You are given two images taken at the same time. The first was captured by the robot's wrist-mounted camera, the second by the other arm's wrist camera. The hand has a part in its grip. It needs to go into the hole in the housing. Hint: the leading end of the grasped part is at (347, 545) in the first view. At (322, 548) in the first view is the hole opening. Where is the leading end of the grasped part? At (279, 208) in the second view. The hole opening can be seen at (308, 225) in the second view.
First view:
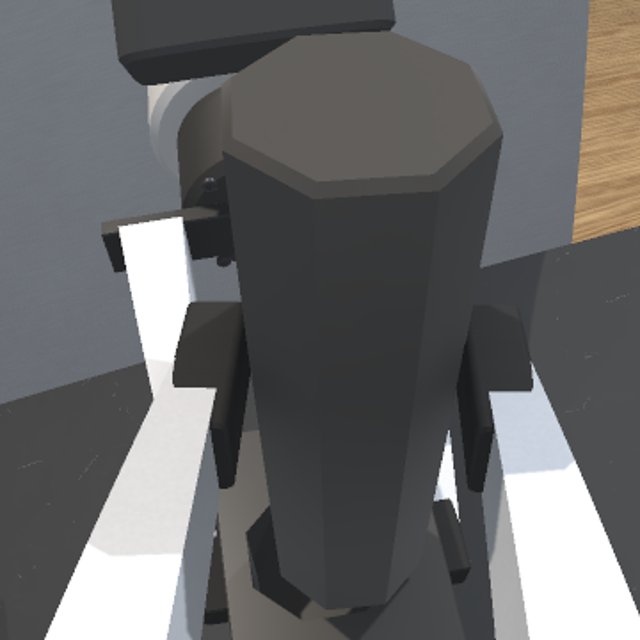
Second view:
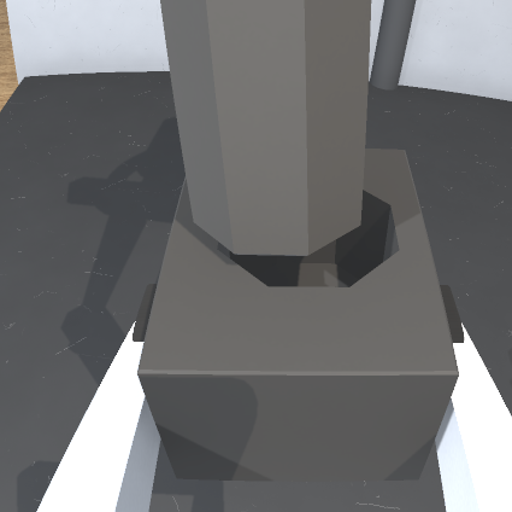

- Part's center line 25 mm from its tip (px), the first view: (349, 492)
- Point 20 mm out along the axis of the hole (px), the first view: (318, 505)
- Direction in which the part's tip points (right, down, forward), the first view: [0.00, 0.60, 0.80]
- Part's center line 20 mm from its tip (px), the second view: (274, 112)
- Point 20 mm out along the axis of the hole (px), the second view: (309, 133)
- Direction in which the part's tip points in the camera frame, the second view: [0.02, 0.68, 0.74]
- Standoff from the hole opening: 2.8 mm
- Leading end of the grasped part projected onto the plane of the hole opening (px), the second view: (279, 220)
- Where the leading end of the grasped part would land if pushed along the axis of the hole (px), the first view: (347, 550)
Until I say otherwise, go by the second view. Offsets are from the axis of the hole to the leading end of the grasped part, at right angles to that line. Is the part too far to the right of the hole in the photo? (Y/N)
N
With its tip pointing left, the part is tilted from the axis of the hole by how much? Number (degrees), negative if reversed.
-1
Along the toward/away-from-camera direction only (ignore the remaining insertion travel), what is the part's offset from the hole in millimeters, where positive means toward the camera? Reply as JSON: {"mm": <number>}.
{"mm": -1.7}
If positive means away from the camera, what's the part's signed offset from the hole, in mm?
+1.7 mm
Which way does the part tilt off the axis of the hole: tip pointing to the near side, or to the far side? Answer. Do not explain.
Near side
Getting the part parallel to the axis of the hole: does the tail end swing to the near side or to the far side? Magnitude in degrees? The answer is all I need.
2° to the near side
